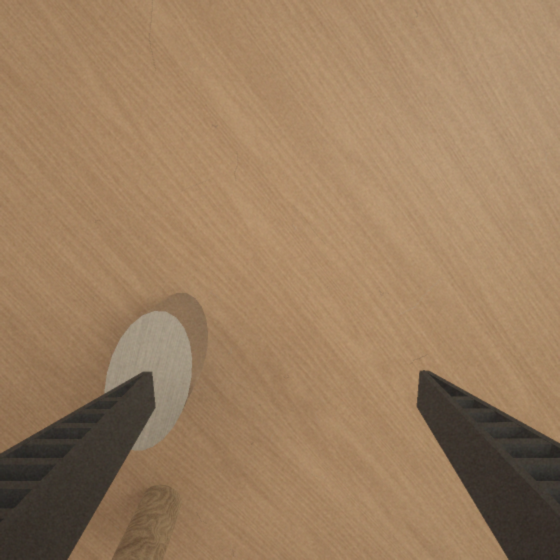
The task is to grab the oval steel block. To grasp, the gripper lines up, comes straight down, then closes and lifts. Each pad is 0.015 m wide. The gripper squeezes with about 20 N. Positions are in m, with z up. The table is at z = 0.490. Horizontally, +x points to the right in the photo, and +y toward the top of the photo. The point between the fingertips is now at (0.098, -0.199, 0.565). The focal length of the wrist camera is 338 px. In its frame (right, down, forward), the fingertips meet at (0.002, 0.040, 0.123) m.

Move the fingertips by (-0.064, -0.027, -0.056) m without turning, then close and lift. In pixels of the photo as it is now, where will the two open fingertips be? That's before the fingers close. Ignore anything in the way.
(79, 380) and (254, 379)

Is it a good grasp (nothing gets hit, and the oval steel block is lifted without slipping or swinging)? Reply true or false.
true
